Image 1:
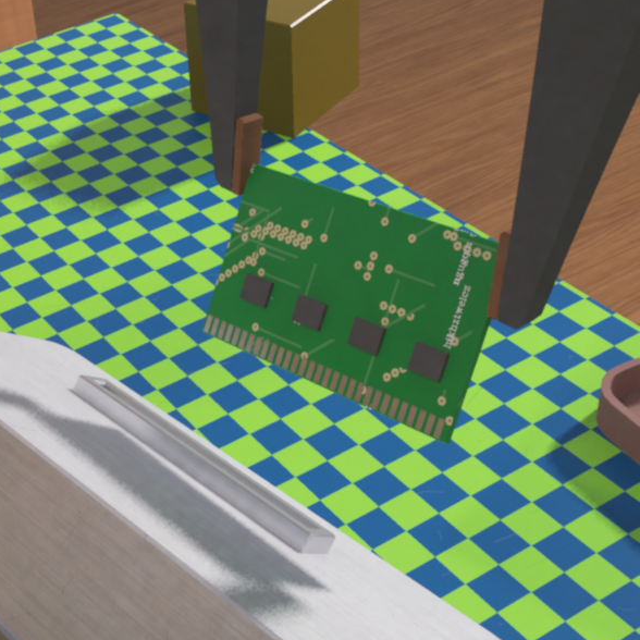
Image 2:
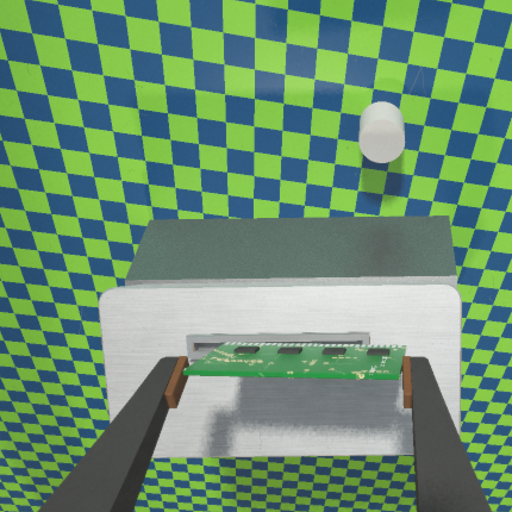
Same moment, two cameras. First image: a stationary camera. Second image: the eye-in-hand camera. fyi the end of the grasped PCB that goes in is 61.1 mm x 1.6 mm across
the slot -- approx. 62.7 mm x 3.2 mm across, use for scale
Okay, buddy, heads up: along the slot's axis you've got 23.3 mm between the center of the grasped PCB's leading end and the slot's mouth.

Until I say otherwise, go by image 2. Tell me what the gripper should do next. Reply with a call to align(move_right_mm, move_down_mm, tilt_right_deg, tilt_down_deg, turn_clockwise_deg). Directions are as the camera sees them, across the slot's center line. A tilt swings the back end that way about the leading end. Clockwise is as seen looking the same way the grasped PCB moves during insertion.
align(-16.6, 3.4, 5, -5, -1)
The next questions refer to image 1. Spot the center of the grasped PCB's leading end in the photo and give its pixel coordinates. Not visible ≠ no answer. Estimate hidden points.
[315, 383]
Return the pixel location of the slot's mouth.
[198, 448]
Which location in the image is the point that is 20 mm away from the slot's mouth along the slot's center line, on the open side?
[238, 360]
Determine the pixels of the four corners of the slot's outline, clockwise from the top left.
[96, 380], [105, 382], [317, 527], [308, 526]
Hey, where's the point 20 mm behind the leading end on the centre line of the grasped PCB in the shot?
[346, 285]
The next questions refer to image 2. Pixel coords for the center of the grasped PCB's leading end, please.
[315, 345]
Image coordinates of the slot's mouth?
[277, 346]
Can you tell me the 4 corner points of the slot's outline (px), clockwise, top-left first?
[193, 343], [361, 340], [361, 349], [194, 351]
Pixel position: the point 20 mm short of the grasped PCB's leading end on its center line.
[302, 360]
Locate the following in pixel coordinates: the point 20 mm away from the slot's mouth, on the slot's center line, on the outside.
[267, 354]
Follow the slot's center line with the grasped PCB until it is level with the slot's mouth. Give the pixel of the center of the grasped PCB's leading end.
[322, 337]
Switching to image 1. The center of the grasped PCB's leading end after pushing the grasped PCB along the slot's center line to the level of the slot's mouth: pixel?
[266, 489]
